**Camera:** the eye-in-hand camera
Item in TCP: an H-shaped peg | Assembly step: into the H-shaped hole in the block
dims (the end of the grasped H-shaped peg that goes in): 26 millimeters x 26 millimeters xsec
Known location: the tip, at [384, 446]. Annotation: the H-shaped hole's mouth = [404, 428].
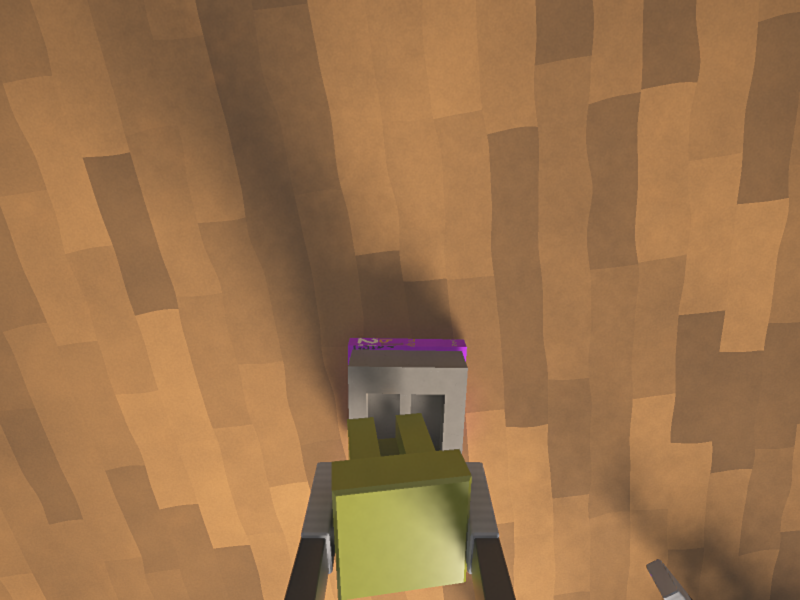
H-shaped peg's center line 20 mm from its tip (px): [392, 484]
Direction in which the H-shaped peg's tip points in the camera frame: [-0.16, -0.29, 0.95]

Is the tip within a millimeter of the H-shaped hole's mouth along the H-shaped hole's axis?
No
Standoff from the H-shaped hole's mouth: 11.2 mm
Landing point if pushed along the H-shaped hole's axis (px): [385, 428]
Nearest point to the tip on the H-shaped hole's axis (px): [405, 446]

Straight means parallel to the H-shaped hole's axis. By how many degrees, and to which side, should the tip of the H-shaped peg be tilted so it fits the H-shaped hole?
9° to the right

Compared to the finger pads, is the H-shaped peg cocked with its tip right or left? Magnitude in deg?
9 degrees left

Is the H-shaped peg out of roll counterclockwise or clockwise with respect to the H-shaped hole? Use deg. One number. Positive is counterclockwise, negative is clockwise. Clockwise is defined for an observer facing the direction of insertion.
1

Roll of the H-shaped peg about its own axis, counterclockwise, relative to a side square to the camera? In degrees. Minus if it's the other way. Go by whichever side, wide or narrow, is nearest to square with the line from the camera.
-9
